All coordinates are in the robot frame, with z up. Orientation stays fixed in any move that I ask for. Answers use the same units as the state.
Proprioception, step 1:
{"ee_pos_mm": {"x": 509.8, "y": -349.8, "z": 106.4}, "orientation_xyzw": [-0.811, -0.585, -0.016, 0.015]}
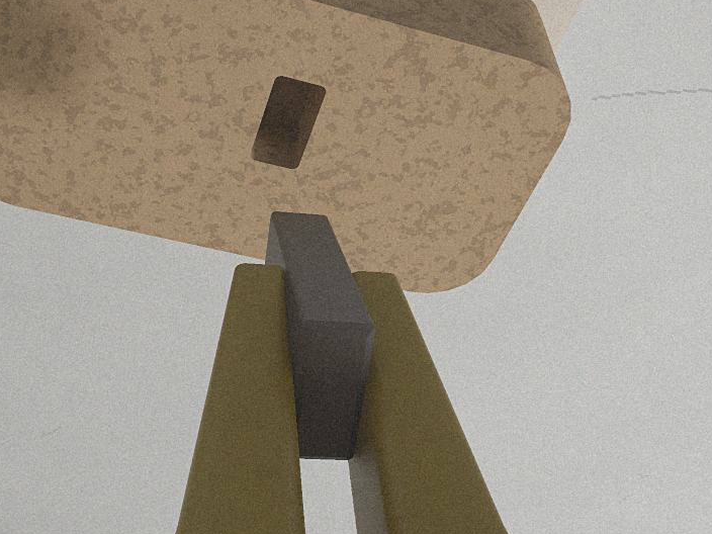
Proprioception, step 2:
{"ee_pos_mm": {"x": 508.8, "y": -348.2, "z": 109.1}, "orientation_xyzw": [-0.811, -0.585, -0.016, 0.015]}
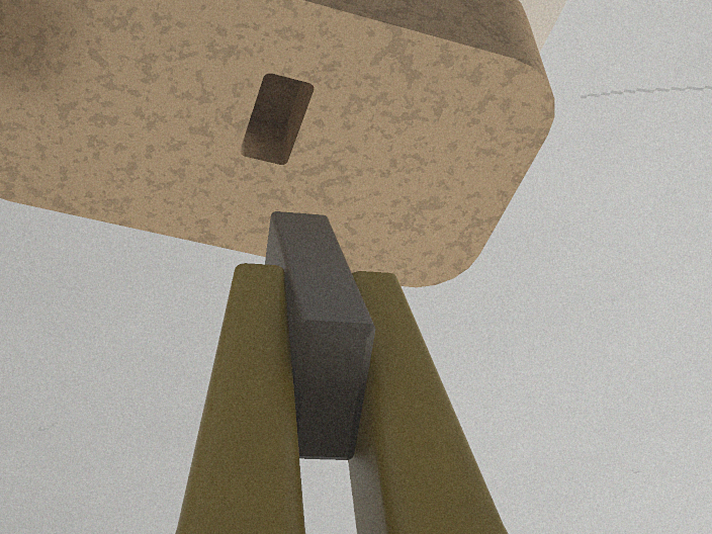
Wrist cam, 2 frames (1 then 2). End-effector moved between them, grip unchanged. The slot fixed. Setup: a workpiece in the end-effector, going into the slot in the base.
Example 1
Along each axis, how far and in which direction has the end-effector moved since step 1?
{"x": -1.0, "y": 1.6, "z": 2.7}
